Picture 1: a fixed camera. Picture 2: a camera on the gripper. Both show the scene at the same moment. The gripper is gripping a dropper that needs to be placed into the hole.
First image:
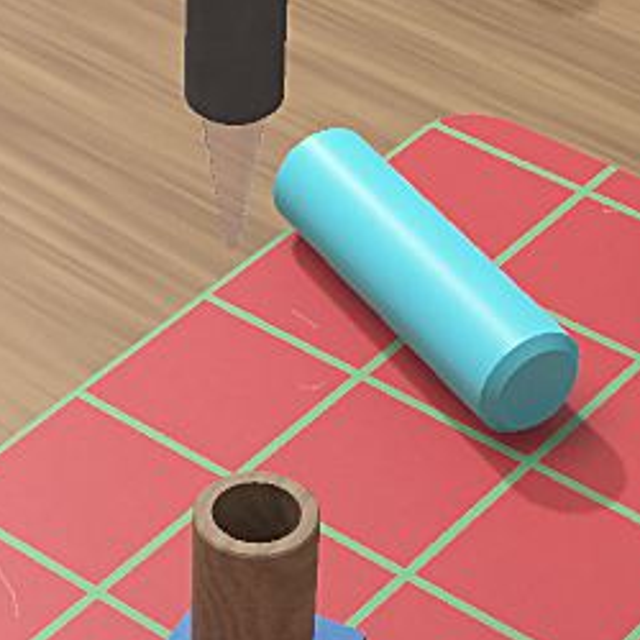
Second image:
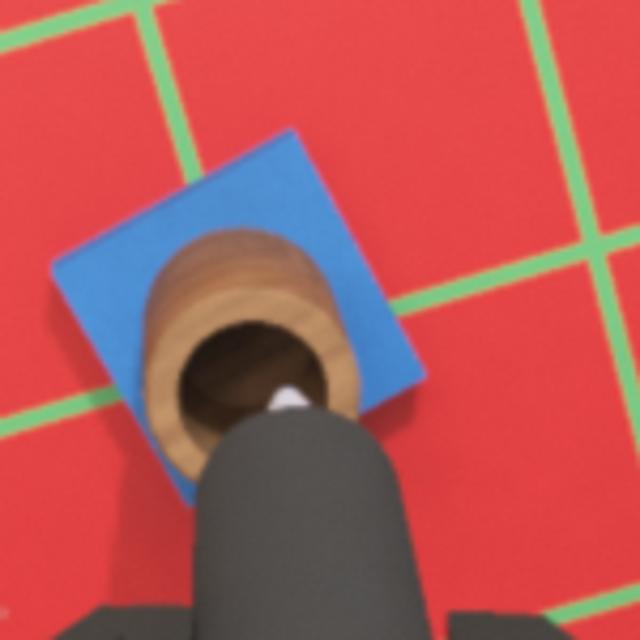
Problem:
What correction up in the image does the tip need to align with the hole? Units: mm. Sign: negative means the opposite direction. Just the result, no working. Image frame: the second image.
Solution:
-8.3
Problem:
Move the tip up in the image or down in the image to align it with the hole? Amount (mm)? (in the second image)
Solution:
down, 8.3 mm
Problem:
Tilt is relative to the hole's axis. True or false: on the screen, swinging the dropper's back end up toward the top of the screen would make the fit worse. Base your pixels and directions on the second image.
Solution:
False
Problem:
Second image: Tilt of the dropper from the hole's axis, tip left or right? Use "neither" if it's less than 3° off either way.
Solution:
neither
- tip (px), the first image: (231, 246)
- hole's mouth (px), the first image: (256, 512)
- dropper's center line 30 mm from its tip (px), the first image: (235, 47)
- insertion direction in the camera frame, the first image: [0.03, 0.77, 0.63]
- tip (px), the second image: (288, 401)
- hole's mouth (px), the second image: (252, 396)
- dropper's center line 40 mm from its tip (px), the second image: (307, 601)
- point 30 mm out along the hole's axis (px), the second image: (269, 496)
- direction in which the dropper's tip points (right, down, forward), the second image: [-0.03, -0.35, 0.93]
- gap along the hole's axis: 38.0 mm
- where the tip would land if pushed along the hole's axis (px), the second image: (263, 288)
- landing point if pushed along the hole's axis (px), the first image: (225, 474)
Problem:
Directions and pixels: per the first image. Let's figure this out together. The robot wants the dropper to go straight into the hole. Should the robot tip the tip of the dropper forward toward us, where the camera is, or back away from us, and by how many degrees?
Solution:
Forward toward us, 2 degrees.
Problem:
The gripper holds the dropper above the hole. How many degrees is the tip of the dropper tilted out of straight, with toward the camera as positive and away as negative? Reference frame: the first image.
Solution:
-2°
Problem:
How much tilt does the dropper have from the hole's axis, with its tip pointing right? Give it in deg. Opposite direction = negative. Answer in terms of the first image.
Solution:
0
